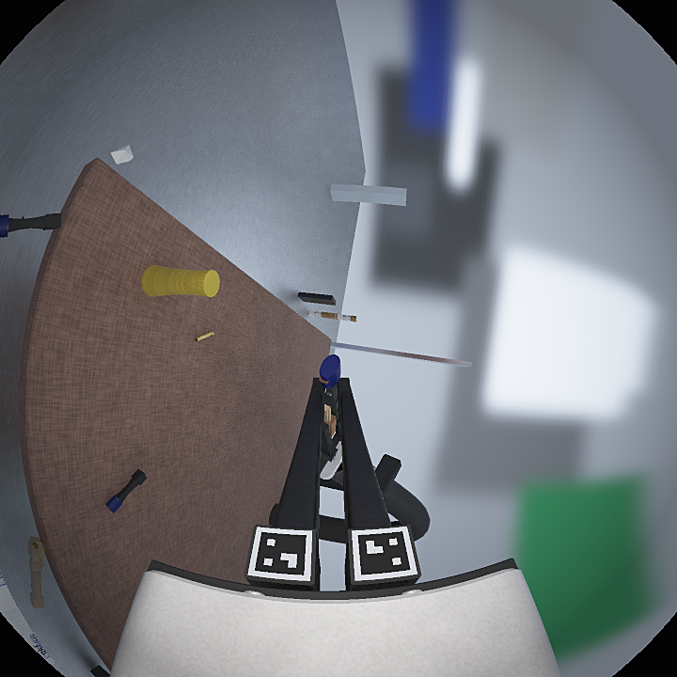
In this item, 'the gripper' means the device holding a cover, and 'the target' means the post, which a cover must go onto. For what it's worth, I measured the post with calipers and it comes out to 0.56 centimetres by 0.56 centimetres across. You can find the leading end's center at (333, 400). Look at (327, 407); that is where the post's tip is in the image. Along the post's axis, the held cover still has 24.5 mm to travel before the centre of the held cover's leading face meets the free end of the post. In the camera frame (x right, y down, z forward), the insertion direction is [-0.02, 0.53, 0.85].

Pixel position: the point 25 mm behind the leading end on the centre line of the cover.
(332, 388)
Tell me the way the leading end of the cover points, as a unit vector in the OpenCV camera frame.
[0.01, 0.51, 0.86]
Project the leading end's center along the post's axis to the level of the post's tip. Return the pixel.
(333, 410)
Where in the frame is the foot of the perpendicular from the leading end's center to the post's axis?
(326, 397)
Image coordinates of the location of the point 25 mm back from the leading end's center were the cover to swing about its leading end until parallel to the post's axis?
(333, 387)
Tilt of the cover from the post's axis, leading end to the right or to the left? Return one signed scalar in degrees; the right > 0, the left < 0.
2
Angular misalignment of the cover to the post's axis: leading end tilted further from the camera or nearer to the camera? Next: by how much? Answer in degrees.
1 degree further
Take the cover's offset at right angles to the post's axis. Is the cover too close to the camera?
Yes.
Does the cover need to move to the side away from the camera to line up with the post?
Yes
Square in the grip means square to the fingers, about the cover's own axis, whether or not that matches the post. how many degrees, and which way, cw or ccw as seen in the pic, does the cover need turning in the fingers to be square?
27° ccw
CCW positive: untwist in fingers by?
+27°
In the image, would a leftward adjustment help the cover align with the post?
Yes
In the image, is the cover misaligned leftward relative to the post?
No
